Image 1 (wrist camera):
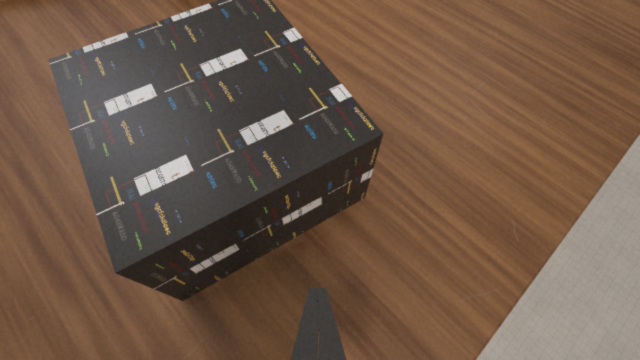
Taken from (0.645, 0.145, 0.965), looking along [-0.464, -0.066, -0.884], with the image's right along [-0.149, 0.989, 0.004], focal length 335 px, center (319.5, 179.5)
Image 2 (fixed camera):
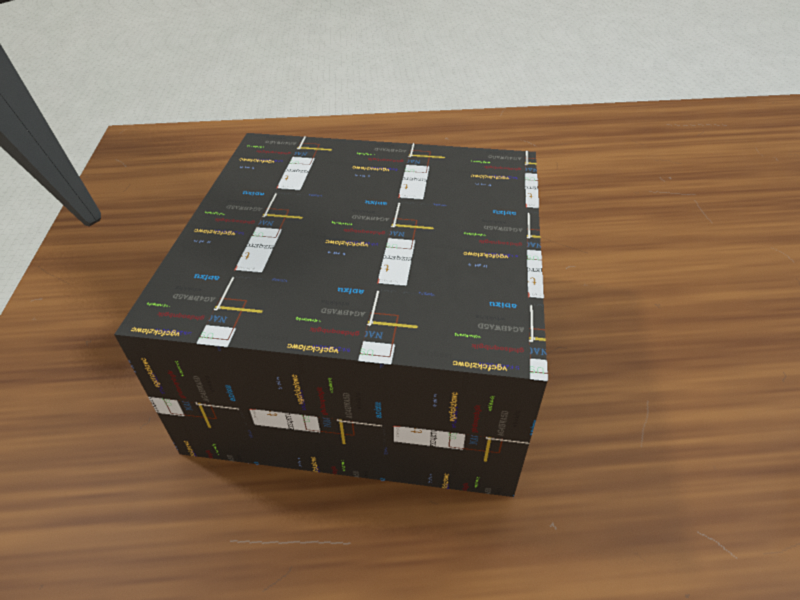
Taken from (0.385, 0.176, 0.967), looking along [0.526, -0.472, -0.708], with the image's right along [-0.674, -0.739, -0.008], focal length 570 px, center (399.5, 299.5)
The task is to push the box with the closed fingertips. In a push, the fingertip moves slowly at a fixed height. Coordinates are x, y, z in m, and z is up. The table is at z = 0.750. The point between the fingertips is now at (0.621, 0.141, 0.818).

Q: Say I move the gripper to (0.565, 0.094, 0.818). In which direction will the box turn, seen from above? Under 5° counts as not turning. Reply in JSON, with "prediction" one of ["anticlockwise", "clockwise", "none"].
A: {"prediction": "none"}

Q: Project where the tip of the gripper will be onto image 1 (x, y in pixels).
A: (243, 164)

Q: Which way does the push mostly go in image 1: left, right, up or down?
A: up

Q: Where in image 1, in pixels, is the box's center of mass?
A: (222, 135)

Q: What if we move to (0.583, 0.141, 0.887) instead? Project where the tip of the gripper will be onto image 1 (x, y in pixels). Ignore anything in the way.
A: (336, 118)

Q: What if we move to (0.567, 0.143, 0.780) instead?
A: (334, 210)

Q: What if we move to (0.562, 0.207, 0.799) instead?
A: (456, 205)

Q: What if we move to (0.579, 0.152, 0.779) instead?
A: (347, 232)

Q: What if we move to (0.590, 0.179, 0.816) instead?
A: (410, 235)

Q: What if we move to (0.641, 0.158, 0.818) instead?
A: (352, 352)

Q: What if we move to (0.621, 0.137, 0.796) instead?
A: (310, 298)
